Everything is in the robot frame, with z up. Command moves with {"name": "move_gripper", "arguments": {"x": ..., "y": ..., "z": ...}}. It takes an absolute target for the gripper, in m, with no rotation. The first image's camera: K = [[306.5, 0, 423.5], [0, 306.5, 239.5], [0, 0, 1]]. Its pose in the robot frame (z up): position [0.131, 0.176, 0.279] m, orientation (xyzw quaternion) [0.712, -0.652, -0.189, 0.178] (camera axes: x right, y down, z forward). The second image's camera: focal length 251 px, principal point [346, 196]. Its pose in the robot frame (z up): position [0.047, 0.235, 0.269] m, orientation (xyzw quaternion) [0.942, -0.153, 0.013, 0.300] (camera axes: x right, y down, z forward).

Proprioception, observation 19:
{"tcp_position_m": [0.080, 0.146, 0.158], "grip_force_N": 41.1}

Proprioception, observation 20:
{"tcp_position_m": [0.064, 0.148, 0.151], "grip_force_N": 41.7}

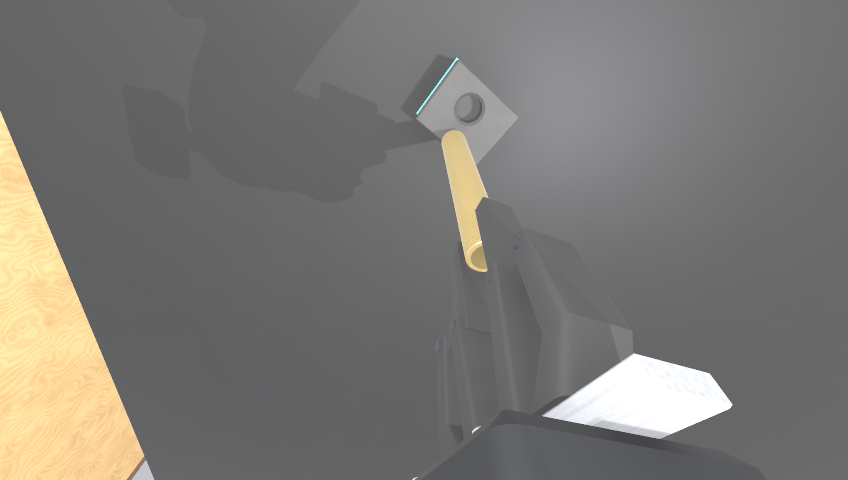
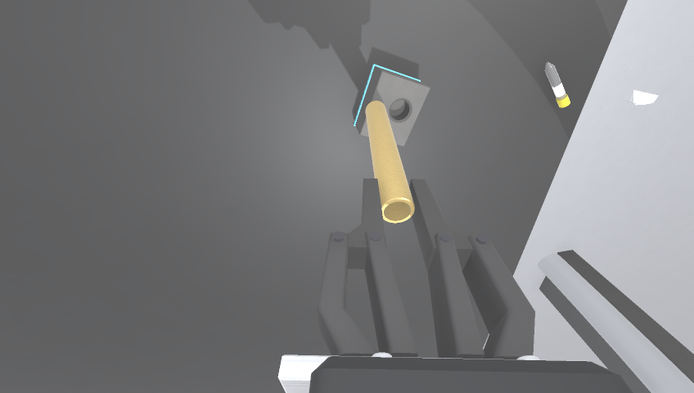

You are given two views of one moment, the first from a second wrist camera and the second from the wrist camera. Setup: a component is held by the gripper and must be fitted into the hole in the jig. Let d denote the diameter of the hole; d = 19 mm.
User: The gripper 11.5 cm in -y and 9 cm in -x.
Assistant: {"name": "move_gripper", "arguments": {"x": -0.026, "y": 0.033, "z": 0.151}}

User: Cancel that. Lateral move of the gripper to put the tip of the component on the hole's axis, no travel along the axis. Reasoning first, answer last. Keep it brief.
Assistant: Now at [0.064, 0.148, 0.151]
Move by [0.023, -0.009, 0.000]
x: 0.064 + 0.023 = 0.087
y: 0.148 - 0.009 = 0.139
z: 0.151 + 0.000 = 0.151
=> {"name": "move_gripper", "arguments": {"x": 0.087, "y": 0.139, "z": 0.151}}

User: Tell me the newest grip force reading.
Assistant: 41.7 N
